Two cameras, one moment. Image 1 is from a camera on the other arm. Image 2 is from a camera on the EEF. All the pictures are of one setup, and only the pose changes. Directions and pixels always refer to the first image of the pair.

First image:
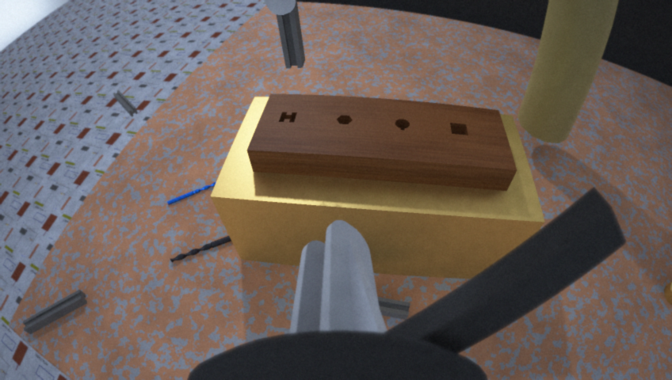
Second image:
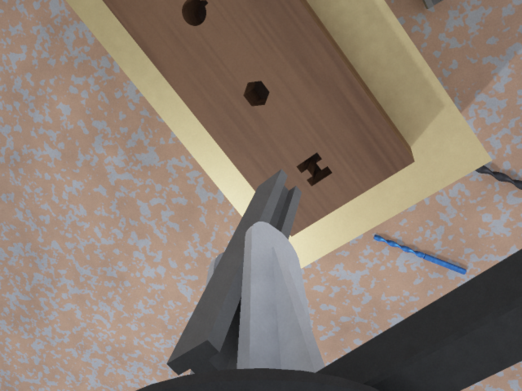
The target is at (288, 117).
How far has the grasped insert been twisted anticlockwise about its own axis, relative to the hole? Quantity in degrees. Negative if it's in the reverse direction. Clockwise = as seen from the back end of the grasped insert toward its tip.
2
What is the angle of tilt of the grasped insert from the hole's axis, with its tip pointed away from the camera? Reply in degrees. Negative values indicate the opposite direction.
-1
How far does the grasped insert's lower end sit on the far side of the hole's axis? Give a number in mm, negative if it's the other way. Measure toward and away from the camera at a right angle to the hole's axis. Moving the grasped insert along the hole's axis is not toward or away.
-2.1
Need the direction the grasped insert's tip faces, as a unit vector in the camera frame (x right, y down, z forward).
[0.06, 0.63, 0.78]
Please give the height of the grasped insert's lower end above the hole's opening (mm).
41.5 mm

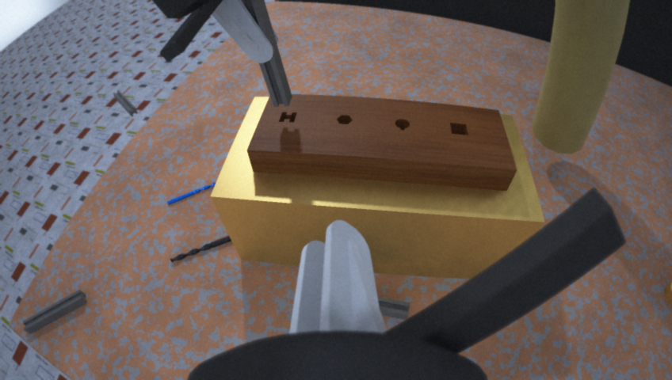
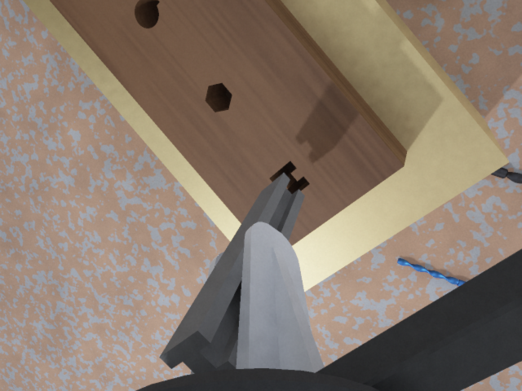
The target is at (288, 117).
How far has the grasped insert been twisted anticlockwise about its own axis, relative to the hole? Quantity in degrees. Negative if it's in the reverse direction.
0
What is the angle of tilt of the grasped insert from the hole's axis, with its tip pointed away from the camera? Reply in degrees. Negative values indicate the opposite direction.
1
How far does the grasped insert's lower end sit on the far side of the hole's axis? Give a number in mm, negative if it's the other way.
-1.6
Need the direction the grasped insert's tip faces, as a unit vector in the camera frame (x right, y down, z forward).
[0.13, 0.58, 0.80]
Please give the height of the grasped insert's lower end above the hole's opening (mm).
14.6 mm

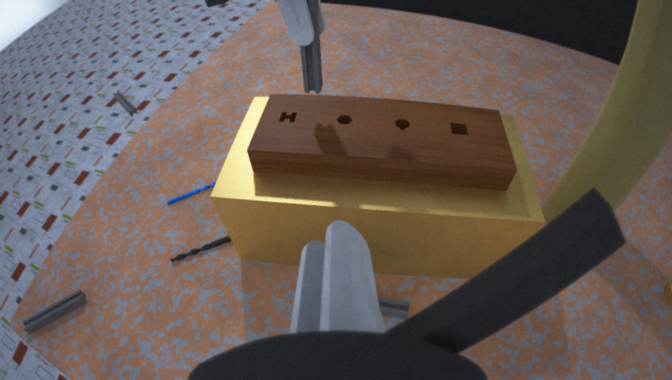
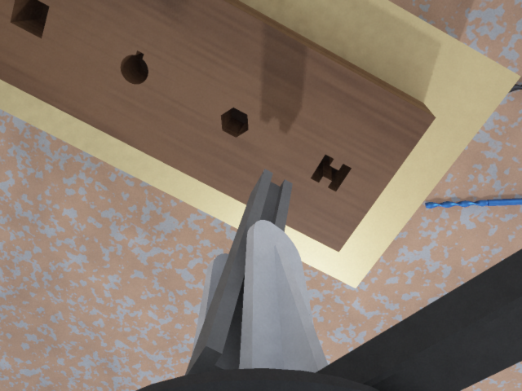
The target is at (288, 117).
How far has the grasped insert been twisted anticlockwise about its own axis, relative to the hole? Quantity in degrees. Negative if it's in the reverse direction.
-1
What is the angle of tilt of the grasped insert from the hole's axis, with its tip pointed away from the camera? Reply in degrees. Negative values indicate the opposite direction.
0
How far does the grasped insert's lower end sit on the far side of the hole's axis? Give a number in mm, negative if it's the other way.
2.6
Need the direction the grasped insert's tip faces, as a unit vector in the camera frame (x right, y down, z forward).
[0.02, 0.62, 0.78]
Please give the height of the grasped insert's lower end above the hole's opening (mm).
18.5 mm
